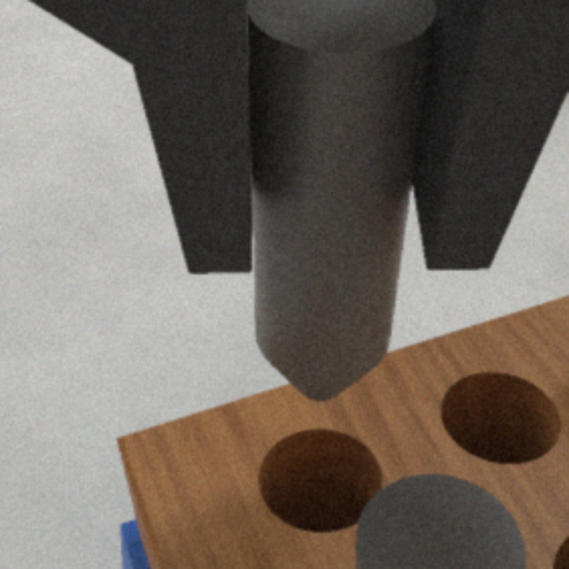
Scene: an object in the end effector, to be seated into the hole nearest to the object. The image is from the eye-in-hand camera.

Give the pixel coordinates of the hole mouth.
[320, 478]

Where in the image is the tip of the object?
[319, 381]

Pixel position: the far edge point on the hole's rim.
[320, 428]

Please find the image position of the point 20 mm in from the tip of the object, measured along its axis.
[327, 243]

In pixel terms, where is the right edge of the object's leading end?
[343, 382]

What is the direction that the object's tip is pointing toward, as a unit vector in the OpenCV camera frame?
[0.01, 0.71, 0.70]

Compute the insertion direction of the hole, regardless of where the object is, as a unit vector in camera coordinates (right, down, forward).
[0.04, 0.74, 0.67]

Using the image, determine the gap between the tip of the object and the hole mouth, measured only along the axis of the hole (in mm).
16

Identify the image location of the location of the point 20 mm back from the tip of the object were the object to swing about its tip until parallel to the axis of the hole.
[320, 237]

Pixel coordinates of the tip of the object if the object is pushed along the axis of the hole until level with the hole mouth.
[319, 469]

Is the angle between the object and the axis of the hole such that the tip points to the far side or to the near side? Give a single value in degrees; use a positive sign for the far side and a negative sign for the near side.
3

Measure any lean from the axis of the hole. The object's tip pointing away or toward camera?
away

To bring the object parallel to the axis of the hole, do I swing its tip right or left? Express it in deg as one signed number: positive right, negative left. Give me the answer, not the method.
2

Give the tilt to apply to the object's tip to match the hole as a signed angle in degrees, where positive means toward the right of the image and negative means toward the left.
+2°

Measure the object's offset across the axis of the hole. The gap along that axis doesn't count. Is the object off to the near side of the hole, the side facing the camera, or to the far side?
far
